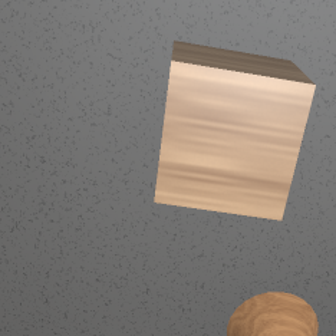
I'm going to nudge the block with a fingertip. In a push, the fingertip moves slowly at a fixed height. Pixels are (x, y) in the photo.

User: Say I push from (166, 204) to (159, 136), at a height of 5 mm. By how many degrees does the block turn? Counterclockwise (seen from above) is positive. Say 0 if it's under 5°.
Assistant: -28
